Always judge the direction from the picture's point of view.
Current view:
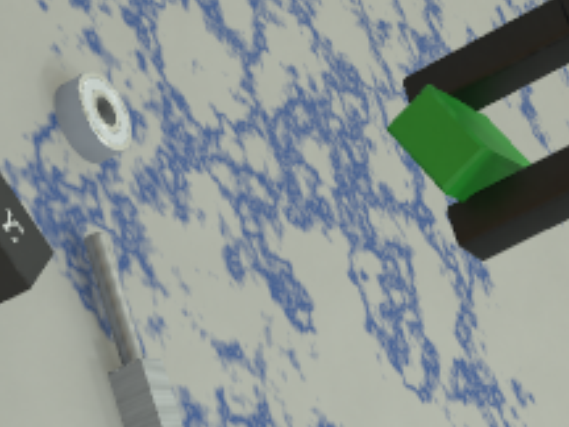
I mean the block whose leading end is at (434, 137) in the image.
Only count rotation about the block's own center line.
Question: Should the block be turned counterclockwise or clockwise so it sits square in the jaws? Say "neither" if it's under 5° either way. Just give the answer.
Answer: clockwise

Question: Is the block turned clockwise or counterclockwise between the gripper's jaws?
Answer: counterclockwise
